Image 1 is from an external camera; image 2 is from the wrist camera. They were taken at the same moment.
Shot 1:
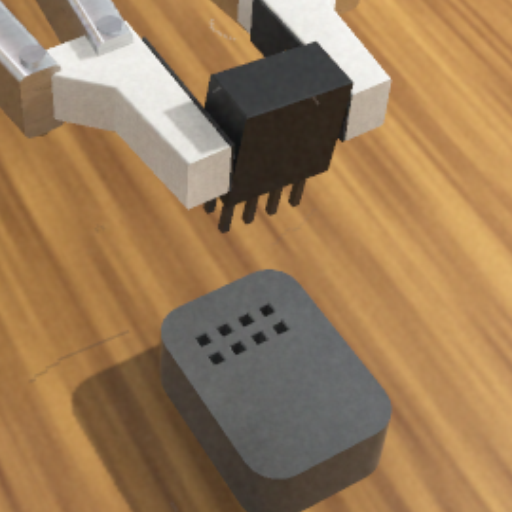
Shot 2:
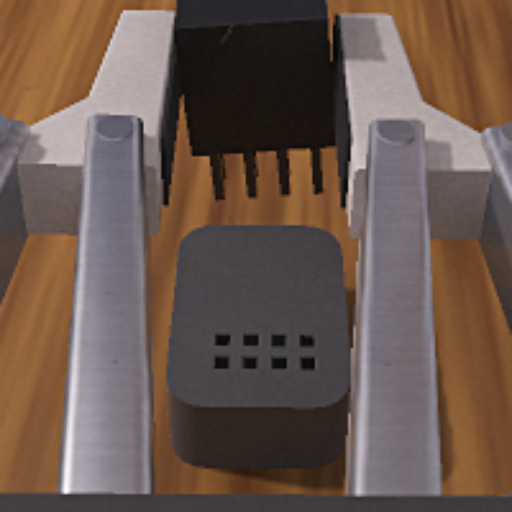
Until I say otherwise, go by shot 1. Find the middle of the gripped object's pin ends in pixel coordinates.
(251, 206)

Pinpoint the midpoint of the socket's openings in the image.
(241, 333)

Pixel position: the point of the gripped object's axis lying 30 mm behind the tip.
(280, 88)

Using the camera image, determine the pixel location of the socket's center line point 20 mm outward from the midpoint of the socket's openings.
(246, 273)

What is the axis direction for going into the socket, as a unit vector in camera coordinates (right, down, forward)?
[0.02, 0.68, 0.74]

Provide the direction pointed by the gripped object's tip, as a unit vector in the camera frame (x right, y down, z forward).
[-0.09, 0.68, 0.72]

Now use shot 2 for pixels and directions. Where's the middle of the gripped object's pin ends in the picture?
(269, 183)

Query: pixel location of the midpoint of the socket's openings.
(265, 350)

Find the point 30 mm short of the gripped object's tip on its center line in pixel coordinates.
(252, 17)

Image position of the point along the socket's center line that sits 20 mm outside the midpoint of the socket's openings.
(267, 270)

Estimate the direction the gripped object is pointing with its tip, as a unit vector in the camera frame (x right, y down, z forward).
[0.07, 0.85, 0.52]

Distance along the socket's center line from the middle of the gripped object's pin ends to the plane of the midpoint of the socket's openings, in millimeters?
39 mm

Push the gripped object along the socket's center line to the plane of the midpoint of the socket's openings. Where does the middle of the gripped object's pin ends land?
(264, 352)

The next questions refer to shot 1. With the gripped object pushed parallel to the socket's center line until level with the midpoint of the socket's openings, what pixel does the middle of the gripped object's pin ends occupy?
(241, 331)

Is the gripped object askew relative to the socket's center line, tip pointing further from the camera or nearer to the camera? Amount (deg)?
nearer, 1.6°

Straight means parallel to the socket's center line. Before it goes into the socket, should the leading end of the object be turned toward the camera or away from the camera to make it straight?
away

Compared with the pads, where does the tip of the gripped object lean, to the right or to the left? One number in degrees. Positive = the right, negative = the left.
-5.7

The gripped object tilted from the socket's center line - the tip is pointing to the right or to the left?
left

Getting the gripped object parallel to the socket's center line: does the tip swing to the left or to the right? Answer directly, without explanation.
right

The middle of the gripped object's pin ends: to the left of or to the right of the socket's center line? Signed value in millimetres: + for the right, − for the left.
0

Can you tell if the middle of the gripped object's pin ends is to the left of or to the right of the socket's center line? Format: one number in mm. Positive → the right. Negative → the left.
0
